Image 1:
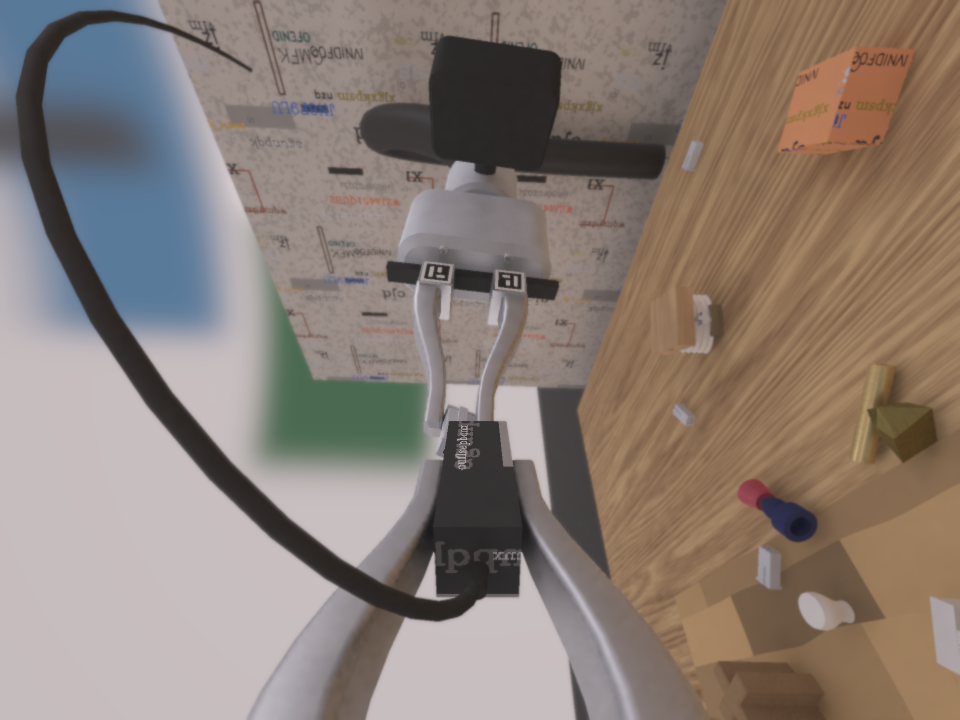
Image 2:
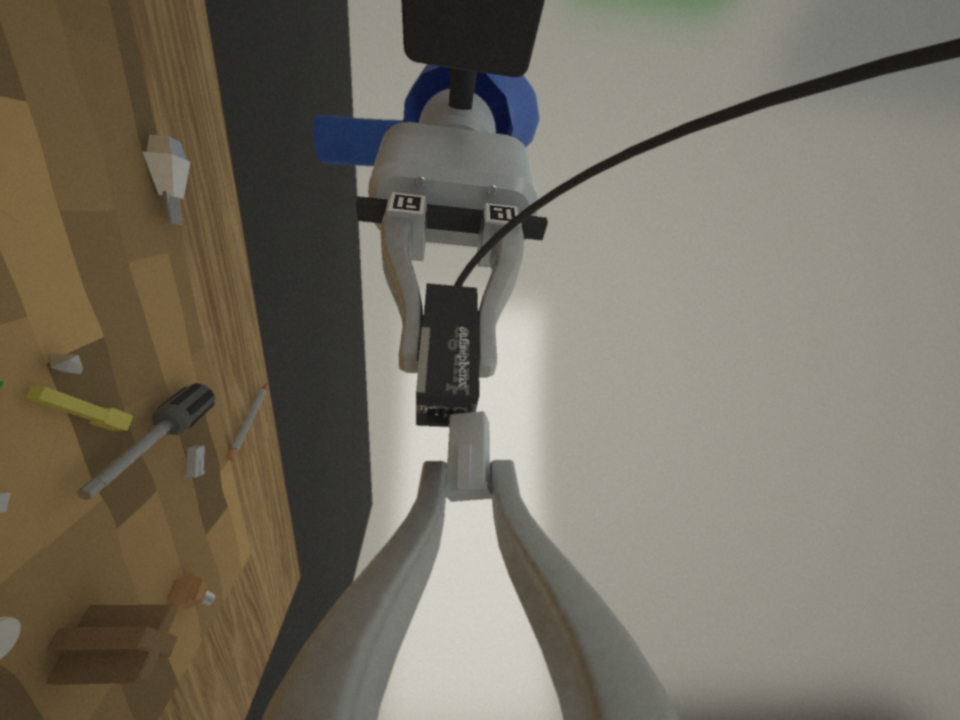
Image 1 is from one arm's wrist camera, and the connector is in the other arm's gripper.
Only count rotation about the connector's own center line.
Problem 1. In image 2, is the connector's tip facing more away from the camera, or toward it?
away

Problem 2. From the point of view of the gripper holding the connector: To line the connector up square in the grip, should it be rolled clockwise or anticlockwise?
clockwise

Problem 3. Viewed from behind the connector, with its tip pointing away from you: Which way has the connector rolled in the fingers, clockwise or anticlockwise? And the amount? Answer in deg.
anticlockwise, 14.5°
